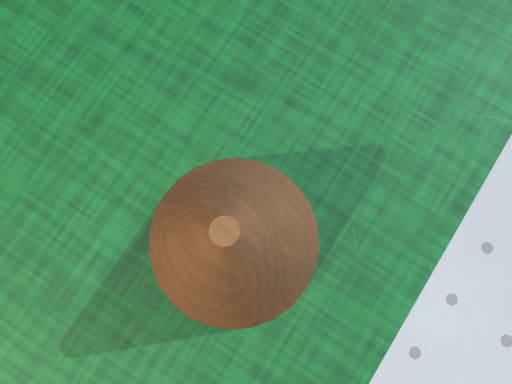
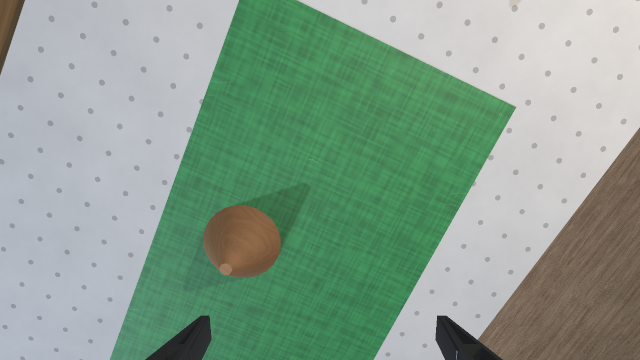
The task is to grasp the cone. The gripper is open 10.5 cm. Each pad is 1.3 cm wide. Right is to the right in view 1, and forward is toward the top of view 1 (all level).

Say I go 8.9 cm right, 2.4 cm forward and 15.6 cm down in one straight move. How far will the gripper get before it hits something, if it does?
All the way
